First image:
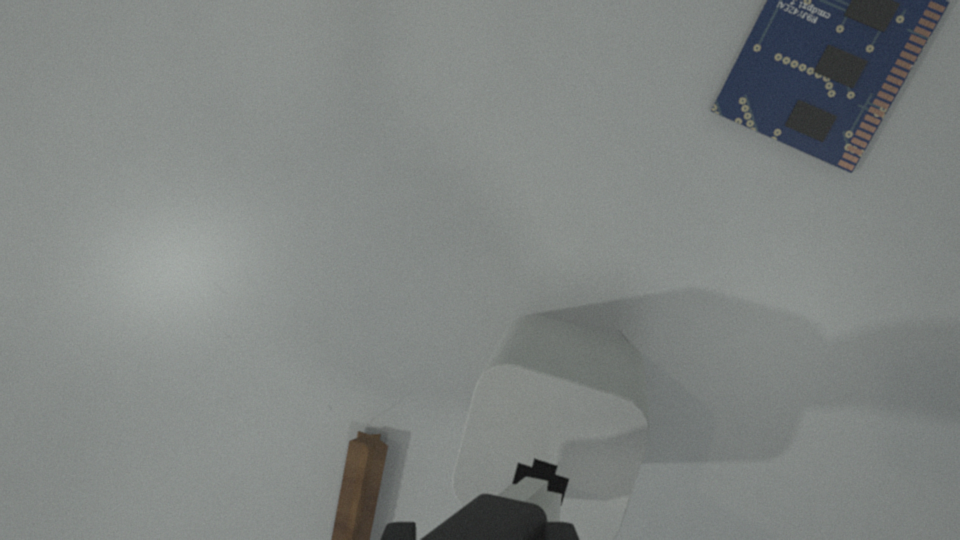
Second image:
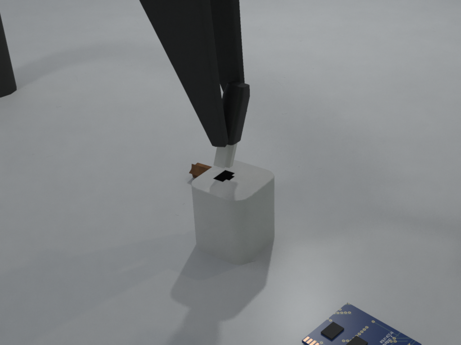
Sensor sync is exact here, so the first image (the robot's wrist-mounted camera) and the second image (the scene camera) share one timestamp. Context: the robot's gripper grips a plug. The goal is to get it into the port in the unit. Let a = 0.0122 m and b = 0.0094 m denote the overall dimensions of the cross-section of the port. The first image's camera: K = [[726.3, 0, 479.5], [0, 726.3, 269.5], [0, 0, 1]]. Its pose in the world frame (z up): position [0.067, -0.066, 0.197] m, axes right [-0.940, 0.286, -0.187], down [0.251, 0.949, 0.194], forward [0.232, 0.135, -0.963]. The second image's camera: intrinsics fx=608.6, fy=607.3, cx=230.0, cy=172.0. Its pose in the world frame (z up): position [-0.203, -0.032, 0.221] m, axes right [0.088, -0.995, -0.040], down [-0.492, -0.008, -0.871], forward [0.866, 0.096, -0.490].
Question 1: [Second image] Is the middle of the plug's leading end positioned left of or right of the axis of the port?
Left

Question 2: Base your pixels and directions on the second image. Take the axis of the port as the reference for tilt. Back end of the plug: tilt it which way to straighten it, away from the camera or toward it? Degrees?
Toward the camera, 9°

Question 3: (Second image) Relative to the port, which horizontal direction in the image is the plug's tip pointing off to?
Left

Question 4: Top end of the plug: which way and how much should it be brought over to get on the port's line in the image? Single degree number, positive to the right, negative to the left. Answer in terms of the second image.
-14°

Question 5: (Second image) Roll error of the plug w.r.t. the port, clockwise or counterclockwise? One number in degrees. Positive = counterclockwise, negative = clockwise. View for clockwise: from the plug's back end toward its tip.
+13

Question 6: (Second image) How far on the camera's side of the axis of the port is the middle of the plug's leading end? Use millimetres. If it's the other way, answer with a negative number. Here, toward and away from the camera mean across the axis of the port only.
-0.4
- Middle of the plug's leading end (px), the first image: (535, 503)
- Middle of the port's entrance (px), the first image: (539, 484)
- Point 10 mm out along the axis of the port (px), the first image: (534, 506)
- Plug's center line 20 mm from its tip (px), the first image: (500, 536)
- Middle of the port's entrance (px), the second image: (224, 175)
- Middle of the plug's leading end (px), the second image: (222, 164)
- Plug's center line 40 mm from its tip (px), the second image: (235, 98)
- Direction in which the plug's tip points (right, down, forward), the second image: [-0.19, 0.92, 0.34]
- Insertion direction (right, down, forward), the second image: [0.04, 0.87, 0.49]
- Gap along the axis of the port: 7.3 mm
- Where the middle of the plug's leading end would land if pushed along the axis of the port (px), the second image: (222, 175)
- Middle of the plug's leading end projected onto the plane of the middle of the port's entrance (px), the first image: (539, 487)

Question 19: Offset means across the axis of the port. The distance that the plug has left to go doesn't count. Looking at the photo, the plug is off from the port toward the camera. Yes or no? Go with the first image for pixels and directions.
No

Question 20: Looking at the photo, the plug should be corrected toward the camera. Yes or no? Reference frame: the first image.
Yes
